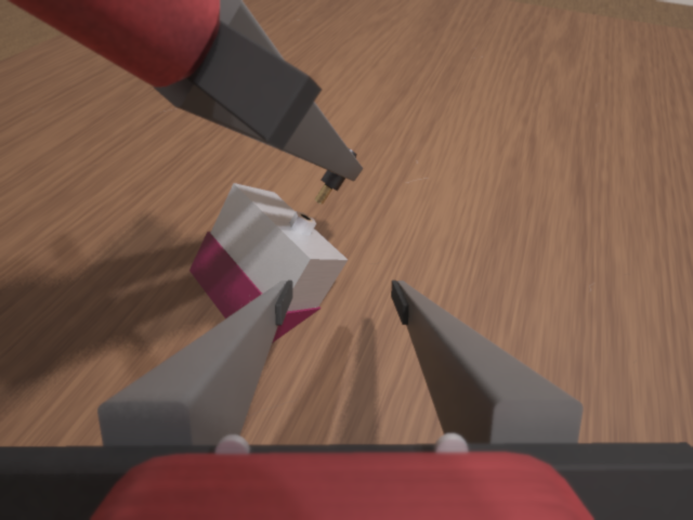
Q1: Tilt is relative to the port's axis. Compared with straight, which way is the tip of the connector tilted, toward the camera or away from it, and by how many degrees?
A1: Toward the camera, 8°

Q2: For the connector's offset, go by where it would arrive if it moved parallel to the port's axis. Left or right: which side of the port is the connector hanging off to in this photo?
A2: right

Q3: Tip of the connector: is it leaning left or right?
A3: Left.
